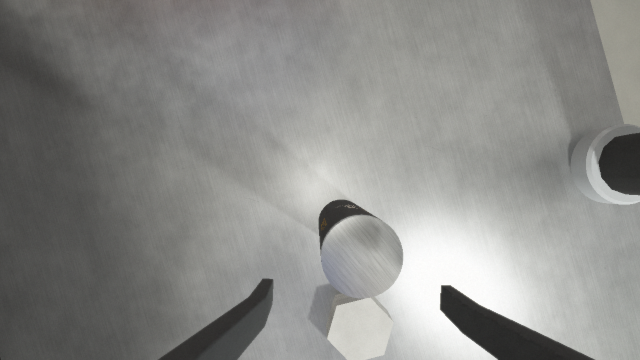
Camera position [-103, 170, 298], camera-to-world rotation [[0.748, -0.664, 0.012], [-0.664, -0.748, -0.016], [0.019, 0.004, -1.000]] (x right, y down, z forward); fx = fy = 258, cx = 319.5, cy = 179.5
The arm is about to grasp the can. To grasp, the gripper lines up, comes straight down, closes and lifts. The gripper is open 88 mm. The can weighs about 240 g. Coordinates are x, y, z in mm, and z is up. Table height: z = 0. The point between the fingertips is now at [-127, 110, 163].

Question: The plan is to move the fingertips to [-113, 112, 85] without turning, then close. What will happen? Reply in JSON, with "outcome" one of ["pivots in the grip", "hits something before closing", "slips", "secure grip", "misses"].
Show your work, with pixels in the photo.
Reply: Open fingertips: [299, 237] and [404, 241]
Their height above the table: 85 mm
Way in: clear.
The fingers overlap it by 49 mm from their tips.
Width at the pads: 52 mm
Once gripped, the pads press on it head-on.
Weight: about 240 g
Center of mass: [348, 234], 0 mm horizontally from the middle of where it's gripped
The pads can hold that.
Answer: {"outcome": "secure grip"}

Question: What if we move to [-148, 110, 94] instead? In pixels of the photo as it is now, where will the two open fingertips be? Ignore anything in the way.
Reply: [266, 271] and [377, 275]

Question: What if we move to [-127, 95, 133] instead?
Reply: [296, 289] and [433, 293]

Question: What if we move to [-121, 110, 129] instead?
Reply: [288, 263] and [421, 268]

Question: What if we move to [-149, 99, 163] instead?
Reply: [255, 336] and [422, 341]

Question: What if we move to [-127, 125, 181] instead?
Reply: [245, 285] and [437, 291]

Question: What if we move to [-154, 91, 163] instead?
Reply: [258, 353] and [425, 357]
